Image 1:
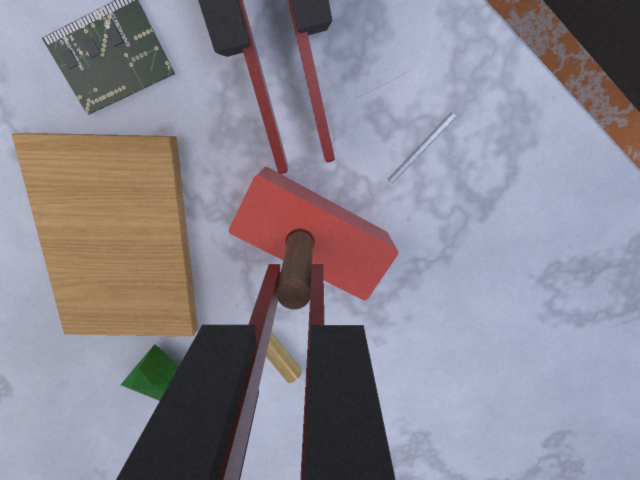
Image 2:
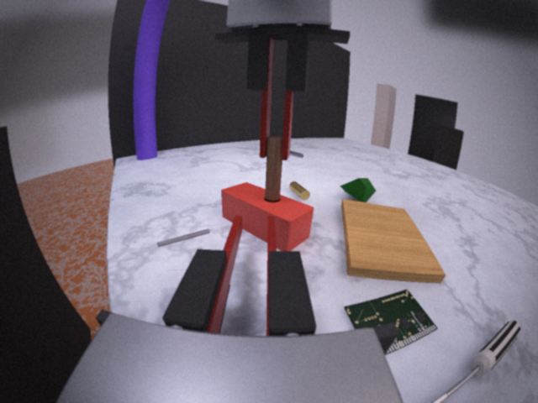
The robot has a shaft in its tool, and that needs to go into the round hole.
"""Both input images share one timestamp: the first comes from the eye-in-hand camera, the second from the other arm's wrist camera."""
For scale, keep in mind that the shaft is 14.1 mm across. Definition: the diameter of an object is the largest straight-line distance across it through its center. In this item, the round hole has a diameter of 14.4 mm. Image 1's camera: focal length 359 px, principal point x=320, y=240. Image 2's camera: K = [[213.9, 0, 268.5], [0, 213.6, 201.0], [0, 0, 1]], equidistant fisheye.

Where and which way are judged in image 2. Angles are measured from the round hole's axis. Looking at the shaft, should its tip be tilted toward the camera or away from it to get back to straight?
away
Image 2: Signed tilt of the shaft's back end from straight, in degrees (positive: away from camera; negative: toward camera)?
+2°
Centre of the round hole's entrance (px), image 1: x=300, y=242
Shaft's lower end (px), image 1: x=300, y=243
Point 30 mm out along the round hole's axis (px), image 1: x=297, y=264
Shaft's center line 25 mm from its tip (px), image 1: x=297, y=262
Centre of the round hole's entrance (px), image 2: x=272, y=199
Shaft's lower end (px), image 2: x=272, y=197
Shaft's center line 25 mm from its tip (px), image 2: x=273, y=170
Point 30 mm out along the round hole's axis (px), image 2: x=273, y=167
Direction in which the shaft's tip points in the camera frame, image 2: [-0.05, 0.92, 0.38]
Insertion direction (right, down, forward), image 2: [-0.04, 0.91, 0.41]
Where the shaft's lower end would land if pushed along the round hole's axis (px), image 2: x=272, y=199
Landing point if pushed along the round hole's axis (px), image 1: x=300, y=242
